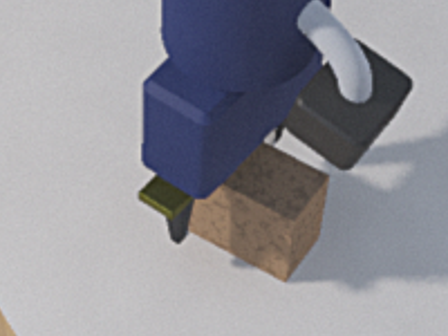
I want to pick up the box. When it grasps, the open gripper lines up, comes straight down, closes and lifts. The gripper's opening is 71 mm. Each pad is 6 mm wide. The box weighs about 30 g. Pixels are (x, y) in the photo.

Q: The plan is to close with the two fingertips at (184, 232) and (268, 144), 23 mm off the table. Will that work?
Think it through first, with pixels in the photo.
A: Way in: clear.
The fingers overlap it by 29 mm from their tips.
Width at the pads: 33 mm
Once gripped, the pads press on it head-on.
Weight: about 30 g
Center of mass: (248, 199), 14 mm horizontally from the middle of where it's gripped
The pads can hold that.
Answer: Yes
